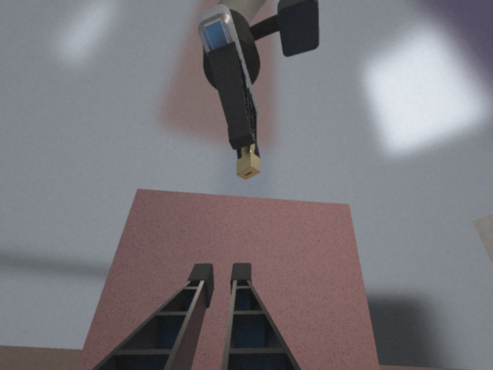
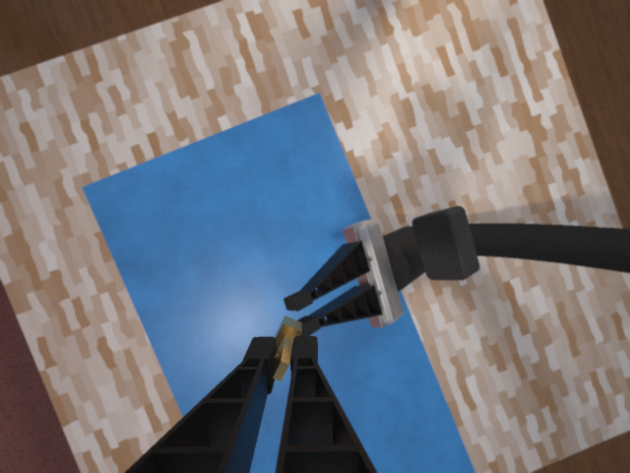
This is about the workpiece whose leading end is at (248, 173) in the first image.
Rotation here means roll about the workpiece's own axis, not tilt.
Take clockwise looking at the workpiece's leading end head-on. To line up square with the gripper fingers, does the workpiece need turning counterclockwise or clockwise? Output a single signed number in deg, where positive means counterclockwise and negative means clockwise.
-27
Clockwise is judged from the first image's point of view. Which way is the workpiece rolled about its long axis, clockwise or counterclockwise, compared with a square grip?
Counterclockwise
